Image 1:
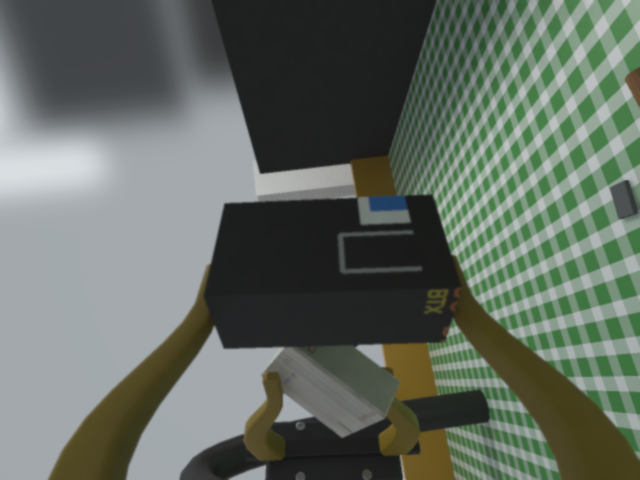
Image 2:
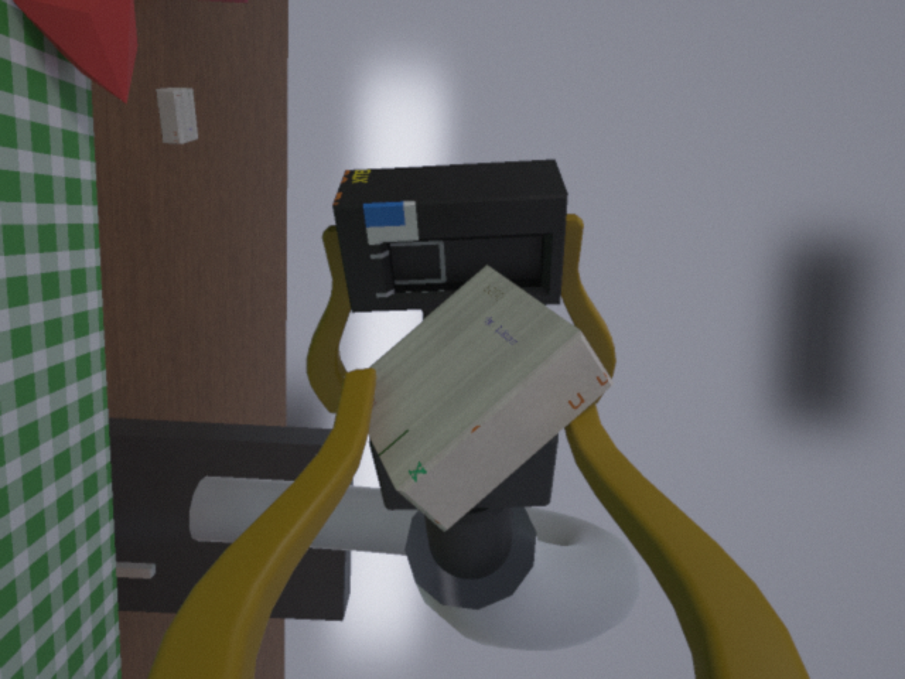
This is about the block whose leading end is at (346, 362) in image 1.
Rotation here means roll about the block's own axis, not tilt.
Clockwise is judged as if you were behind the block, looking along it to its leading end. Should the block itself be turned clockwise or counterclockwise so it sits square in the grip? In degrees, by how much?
33 degrees clockwise
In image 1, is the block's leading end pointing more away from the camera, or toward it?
Toward
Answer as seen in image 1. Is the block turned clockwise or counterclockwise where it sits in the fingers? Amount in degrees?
33 degrees clockwise
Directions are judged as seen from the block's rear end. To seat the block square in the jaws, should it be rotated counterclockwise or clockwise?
Clockwise
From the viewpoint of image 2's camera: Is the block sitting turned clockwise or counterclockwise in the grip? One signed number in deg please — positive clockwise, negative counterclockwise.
-33
